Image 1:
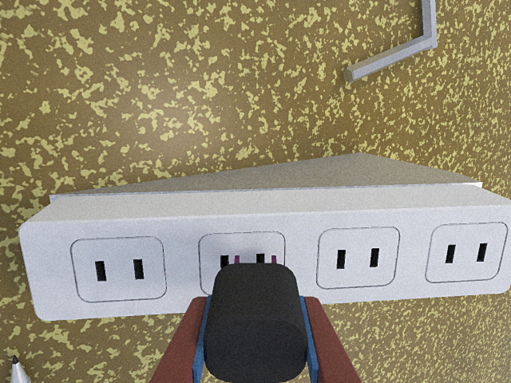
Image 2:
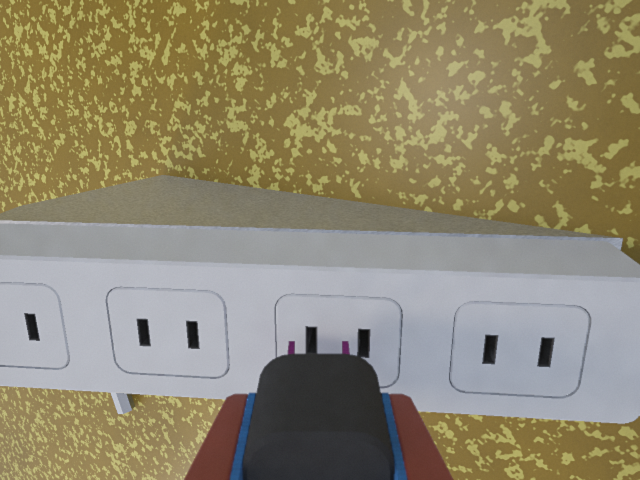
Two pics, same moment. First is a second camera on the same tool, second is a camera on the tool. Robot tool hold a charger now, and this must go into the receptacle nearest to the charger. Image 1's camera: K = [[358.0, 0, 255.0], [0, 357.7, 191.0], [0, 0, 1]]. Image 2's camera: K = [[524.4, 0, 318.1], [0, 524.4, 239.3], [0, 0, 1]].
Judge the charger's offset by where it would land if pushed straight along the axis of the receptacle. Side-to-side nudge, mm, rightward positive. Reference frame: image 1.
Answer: -4.6 mm

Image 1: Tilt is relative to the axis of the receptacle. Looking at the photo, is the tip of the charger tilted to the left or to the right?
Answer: To the right.

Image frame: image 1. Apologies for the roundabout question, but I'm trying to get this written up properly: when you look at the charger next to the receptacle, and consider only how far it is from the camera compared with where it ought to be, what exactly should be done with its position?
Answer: Move it farther from the camera

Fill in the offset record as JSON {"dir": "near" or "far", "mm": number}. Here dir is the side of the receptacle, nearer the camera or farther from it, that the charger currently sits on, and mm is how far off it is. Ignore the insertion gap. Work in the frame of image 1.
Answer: {"dir": "near", "mm": 0.9}
